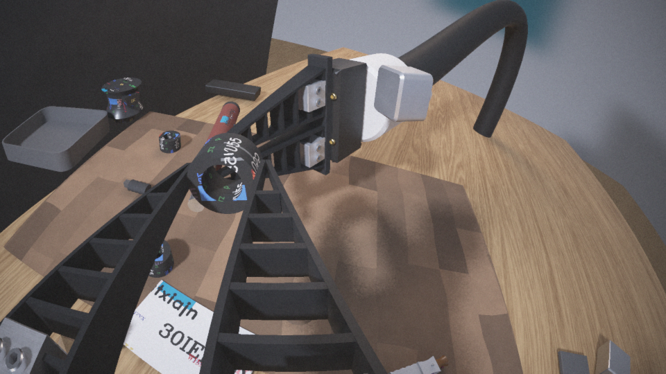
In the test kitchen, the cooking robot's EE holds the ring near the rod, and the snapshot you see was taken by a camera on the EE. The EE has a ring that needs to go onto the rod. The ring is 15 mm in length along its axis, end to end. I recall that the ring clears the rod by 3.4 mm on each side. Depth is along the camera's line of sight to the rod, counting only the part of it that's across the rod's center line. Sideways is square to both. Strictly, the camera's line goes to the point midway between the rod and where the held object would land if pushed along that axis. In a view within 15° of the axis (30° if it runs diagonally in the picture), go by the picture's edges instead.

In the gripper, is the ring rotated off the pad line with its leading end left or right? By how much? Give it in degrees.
0°
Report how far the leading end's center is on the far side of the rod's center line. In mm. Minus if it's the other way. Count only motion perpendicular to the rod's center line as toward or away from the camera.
-31.1
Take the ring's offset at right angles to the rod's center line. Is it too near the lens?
Yes
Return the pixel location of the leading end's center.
(231, 163)
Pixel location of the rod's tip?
(195, 205)
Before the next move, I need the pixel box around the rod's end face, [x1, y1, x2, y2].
[187, 198, 204, 212]
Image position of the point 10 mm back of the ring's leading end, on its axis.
(224, 176)
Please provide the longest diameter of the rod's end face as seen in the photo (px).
17
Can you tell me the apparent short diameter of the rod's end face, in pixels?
13
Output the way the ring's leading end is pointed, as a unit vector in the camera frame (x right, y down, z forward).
[-0.07, -0.53, 0.84]
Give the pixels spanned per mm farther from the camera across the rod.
1.7
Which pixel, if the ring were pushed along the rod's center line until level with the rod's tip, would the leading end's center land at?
(233, 155)
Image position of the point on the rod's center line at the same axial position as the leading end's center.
(193, 214)
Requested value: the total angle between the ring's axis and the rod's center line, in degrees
6
